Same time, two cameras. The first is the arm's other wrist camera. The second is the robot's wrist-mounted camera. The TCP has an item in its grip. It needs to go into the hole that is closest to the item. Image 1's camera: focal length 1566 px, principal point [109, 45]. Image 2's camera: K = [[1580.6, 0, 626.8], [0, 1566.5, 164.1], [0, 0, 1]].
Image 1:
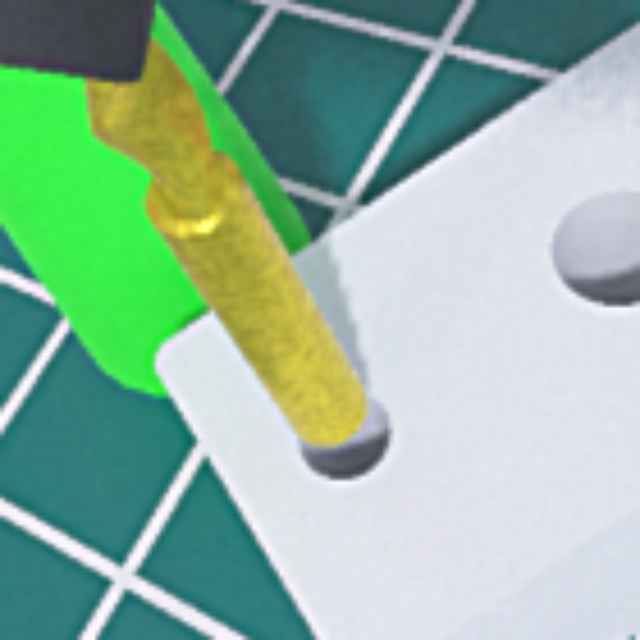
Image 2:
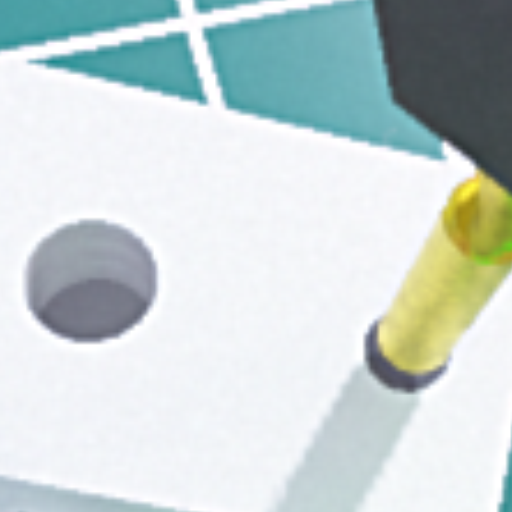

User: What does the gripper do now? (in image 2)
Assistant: It's lined up and straight, so guide it straight in.
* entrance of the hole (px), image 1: [344, 434]
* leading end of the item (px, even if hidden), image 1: [329, 410]
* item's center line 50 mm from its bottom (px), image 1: [202, 206]
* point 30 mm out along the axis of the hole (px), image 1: [277, 327]
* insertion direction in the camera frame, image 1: [0.37, 0.61, 0.70]
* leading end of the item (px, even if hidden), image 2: [416, 336]
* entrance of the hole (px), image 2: [408, 348]
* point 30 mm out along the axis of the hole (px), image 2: [443, 292]
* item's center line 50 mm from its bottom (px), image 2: [486, 226]
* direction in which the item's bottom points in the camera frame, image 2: [-0.28, 0.35, 0.90]
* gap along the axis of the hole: 7.2 mm
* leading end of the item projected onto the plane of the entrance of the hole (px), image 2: [408, 348]
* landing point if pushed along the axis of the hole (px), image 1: [344, 434]
